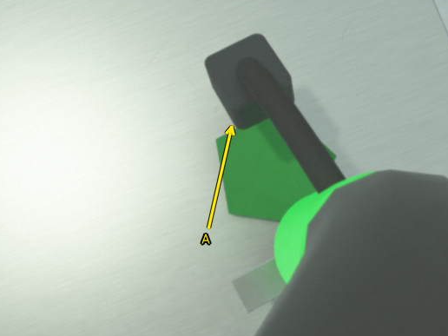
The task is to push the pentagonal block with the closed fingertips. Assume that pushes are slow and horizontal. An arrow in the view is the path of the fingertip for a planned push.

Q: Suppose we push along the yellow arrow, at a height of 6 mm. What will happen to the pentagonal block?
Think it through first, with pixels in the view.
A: The push goes from [208, 227] to [231, 126].
In the view, it goes mostly up.
The center of mass is at [272, 168].
The push's line passes left of the center of mass.
Pushing up, left of the center of mass, turns it clockwise.
Answer: It slides, and turns clockwise by about 50° (seen from above).
